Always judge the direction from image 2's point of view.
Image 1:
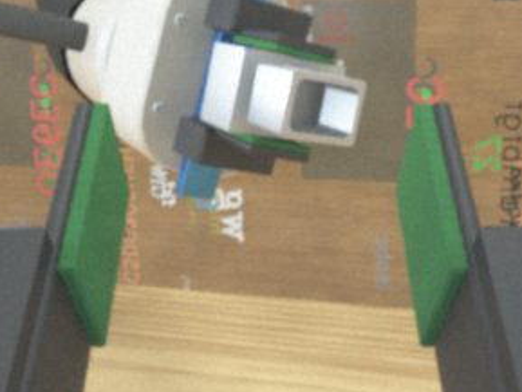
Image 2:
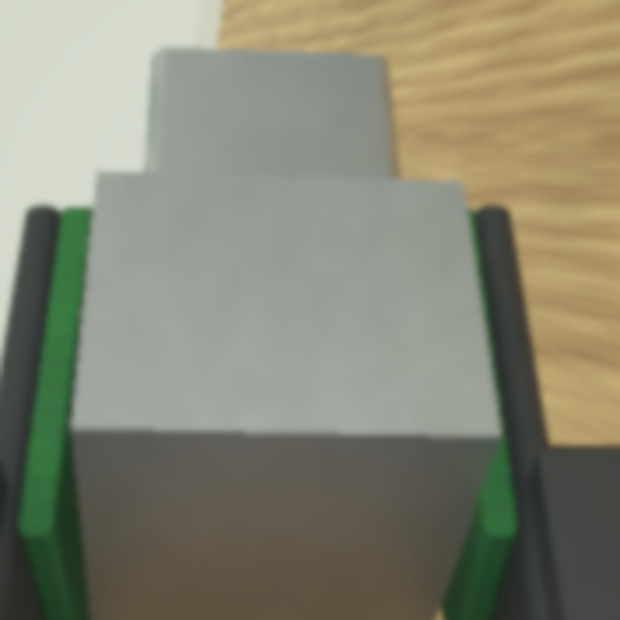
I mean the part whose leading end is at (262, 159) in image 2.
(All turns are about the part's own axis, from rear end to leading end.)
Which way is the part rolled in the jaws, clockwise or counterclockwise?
Clockwise
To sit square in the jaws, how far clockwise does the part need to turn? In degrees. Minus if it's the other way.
-3.3
